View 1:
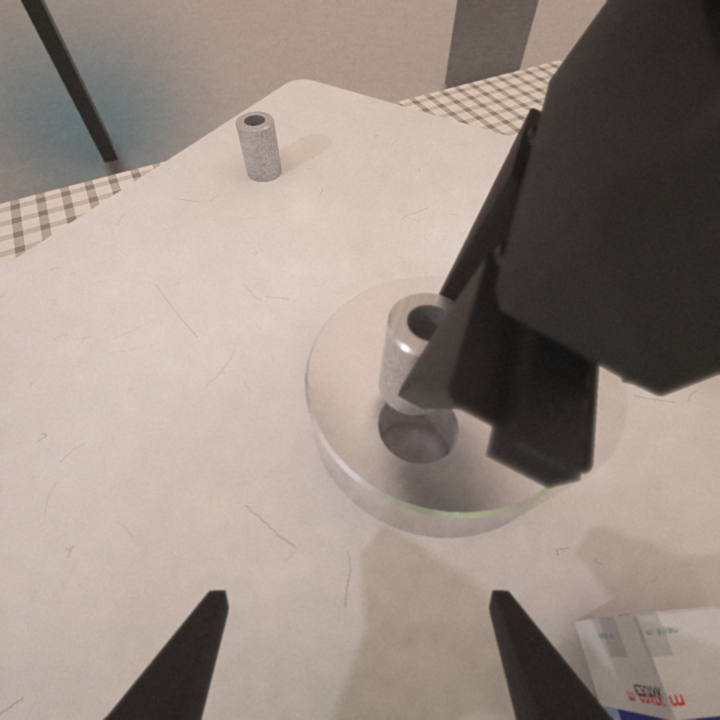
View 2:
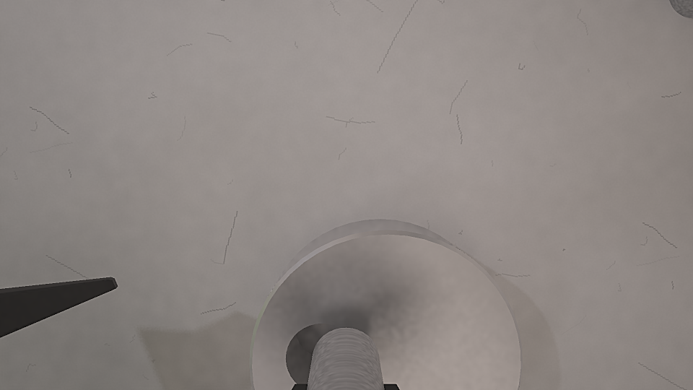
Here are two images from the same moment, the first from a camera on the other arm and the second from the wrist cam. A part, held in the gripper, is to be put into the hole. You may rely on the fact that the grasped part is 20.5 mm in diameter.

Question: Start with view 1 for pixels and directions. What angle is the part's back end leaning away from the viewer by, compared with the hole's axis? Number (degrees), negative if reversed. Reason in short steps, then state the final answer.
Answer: If it were straight, the part would be seen about 32° from end-on
It's seen about 32° from end-on
Its back end leans 32 - 32 = 0°
Answer: 0
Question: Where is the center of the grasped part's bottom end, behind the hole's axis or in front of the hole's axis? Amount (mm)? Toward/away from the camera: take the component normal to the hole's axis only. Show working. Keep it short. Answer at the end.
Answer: View 1: leading end at [412, 384], hole at [418, 425]
View 2: leading end at [345, 359], hole at [322, 359]
Let g be the gap along the axis, d the offset away from view 1's camera, and s the offset to the right in view 1
s ≈ -4.4 mm
In view 1 it looks 11.2 mm out along the axis: 0.45 g + 0.89 d + 0.03 s = 11.2
In view 2 it looks -0.7 mm out along the axis: 0.5 g - 0.18 d + 0.85 s = -0.7
Solving: g = 9.0 mm, d = 8.2 mm
Answer: Behind, 8.2 mm
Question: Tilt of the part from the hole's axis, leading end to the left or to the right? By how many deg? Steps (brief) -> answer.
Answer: Leading end at [412, 384]
20 mm back along its center line: [423, 345]
If it were straight, that would be at [420, 344]
The difference has a component of 3.4 px to the right
At about 3.88 px/mm, that's 3.4 / 3.88 = 0.9 mm
Its back end leans asin(0.9 / 20) = 3° that way, so its leading end points to the left
Answer: Left, 3 degrees
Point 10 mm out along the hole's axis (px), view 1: [422, 409]
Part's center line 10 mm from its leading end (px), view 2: [345, 380]
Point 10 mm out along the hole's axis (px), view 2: [320, 377]
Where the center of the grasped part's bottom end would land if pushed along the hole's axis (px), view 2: [345, 344]
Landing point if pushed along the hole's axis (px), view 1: [409, 399]
